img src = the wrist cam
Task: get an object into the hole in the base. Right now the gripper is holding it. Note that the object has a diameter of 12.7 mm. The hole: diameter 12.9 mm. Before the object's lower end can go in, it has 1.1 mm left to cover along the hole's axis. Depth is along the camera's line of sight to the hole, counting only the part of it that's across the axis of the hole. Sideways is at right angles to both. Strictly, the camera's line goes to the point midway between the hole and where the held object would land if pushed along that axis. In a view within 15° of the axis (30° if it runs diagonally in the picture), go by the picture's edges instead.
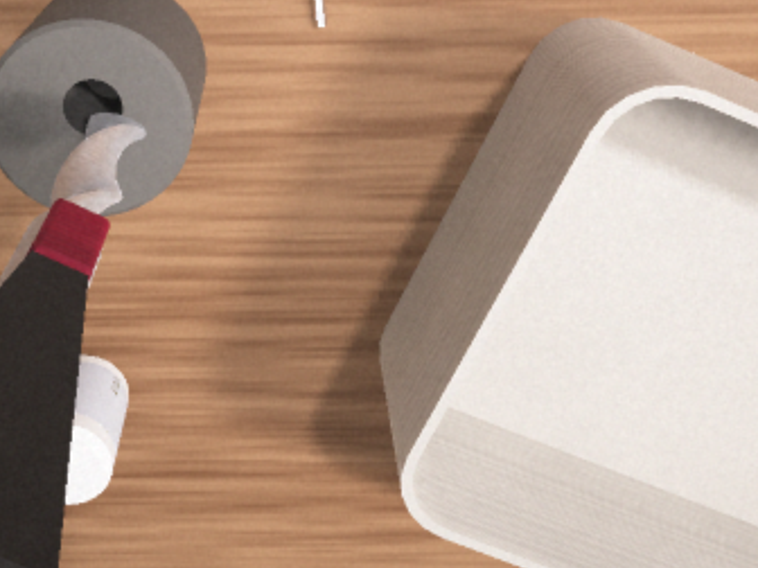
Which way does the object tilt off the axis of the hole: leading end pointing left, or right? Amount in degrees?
Right, 1°

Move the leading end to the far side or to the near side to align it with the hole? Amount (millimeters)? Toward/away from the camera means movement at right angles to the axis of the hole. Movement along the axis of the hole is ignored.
Near side, 1 mm

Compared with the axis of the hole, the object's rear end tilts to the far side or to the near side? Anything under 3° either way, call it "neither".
neither
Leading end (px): [117, 126]
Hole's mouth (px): [92, 107]
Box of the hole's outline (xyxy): [62, 79, 122, 135]
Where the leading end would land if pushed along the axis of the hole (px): [118, 124]
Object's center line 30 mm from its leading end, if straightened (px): [91, 187]
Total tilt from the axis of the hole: 1°
